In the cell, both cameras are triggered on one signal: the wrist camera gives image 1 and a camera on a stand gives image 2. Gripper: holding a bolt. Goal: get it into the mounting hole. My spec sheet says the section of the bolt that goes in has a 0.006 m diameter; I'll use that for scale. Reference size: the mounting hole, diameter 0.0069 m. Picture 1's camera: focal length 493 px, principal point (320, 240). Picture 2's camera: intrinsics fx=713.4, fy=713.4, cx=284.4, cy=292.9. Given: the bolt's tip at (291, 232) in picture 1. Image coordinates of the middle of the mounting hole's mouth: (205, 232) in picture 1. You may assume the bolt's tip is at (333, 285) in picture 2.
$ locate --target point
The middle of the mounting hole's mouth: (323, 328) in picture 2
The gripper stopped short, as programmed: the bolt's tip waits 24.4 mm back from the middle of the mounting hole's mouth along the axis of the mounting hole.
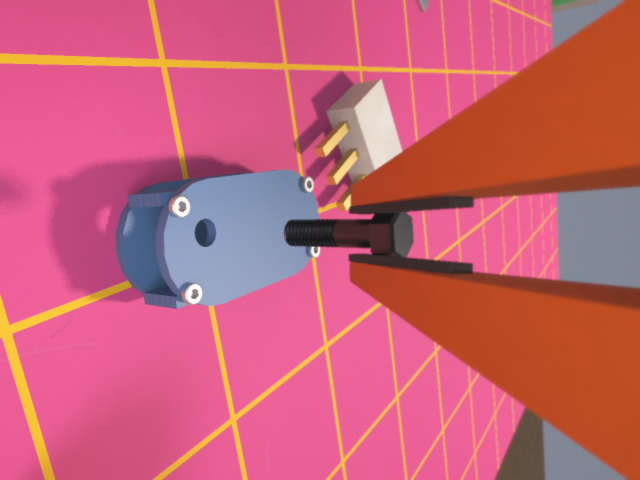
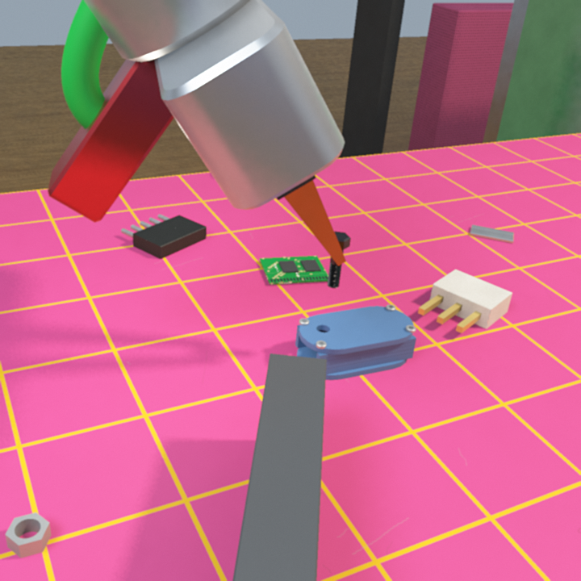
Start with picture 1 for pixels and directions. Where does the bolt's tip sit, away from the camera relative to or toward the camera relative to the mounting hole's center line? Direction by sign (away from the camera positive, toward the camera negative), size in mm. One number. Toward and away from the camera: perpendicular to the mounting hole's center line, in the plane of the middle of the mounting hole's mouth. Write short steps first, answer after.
Picture 1: tip at (291, 232), mounting hole at (205, 232)
Picture 2: tip at (333, 285), mounting hole at (323, 328)
Let g be the gap along the axis, d the offset away from picture 1's camera, and s the offset downward in picture 1
s ≈ -0.2 mm
In picture 1 it looks 18.2 mm out along the axis: 0.67 g + 0.74 d = 18.2
In picture 2 it looks 2.2 mm across the axis (right is positive): 0.95 d + 0.31 s = 2.2
Solving: g = 24.5 mm, d = 2.4 mm
Final answer: 2.4
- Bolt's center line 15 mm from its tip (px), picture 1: (350, 233)
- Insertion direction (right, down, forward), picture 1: [-0.82, -0.02, 0.57]
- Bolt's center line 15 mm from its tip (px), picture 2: (336, 257)
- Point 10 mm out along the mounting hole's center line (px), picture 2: (325, 311)
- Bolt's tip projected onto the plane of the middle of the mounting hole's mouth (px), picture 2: (327, 328)
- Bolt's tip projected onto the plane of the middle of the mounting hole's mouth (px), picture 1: (213, 231)

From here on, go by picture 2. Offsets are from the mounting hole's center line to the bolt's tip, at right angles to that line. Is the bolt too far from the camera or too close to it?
Too far from the camera, by 1.0 mm.

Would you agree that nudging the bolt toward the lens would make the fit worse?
No
